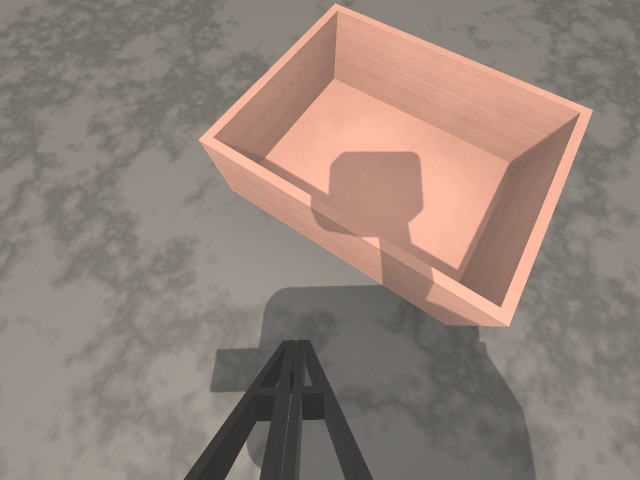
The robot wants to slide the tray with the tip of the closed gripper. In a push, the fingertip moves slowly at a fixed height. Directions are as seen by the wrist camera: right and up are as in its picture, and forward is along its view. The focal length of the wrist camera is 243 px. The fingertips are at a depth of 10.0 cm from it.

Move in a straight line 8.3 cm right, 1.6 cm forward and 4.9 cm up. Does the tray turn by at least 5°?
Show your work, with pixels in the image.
The push goes from (296, 349) to (473, 231).
In the image, it goes mostly right.
The center of mass is at (384, 163). Projected to the push's height, it's at (381, 170).
The push's line passes below the center of mass.
Pushing right, below the center of mass, turns it counterclockwise.
Answer: Yes.
